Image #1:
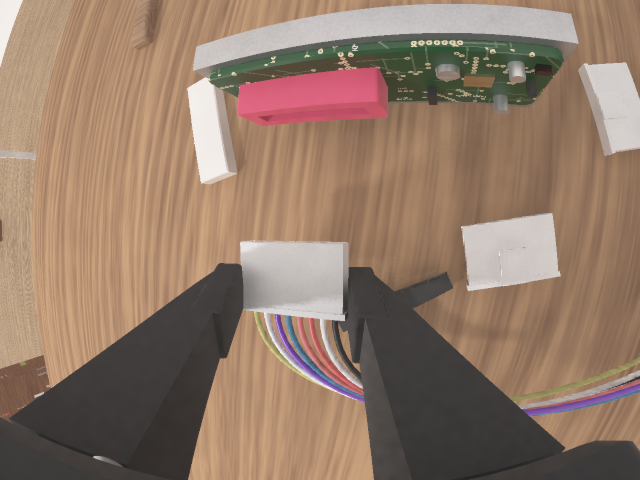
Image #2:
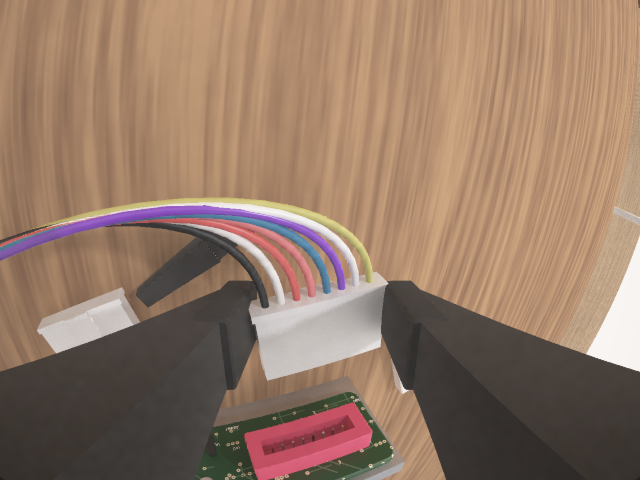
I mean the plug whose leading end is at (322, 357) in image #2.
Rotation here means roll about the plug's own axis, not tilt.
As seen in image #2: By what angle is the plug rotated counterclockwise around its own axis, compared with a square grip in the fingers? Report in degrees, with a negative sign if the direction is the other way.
21
